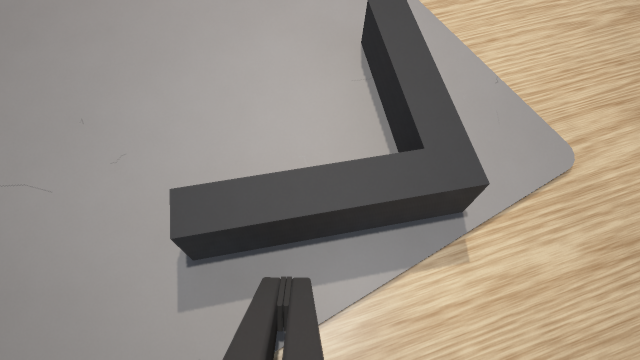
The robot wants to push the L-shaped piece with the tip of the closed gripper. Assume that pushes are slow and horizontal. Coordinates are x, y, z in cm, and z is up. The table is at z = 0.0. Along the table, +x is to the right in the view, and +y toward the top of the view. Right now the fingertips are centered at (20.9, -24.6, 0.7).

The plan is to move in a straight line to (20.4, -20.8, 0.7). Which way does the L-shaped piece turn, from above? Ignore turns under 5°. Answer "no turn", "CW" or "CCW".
CW
